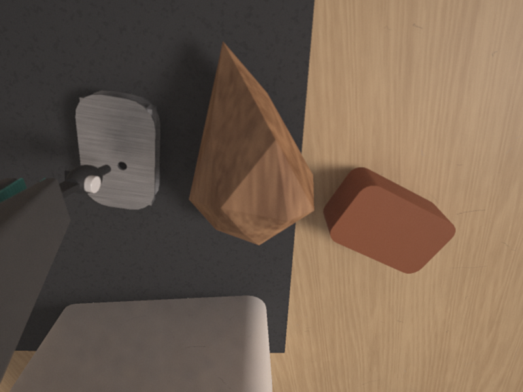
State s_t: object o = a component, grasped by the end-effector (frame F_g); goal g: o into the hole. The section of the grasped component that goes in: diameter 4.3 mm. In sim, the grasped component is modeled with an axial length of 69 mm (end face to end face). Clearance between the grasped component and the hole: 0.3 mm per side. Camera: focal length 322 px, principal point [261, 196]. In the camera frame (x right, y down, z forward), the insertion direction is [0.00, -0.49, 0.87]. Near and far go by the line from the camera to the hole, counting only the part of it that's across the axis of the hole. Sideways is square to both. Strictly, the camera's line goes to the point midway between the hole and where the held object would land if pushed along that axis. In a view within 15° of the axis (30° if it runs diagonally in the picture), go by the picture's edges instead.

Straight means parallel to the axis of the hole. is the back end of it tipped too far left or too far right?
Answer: left
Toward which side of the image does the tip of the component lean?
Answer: Right
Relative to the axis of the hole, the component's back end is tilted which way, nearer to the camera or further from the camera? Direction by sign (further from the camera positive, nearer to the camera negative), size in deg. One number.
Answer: -2
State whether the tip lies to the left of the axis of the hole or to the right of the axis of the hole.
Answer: Left
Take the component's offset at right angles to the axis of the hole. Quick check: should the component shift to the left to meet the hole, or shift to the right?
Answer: It should shift to the right.
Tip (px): [107, 168]
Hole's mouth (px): [122, 166]
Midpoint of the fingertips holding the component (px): [41, 198]
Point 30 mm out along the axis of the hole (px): [96, 194]
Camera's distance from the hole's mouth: 18.1 cm
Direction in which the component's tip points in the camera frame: [0.10, -0.34, 0.93]
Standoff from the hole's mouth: 9 mm
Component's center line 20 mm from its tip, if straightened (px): [87, 187]
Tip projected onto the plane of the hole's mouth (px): [114, 161]
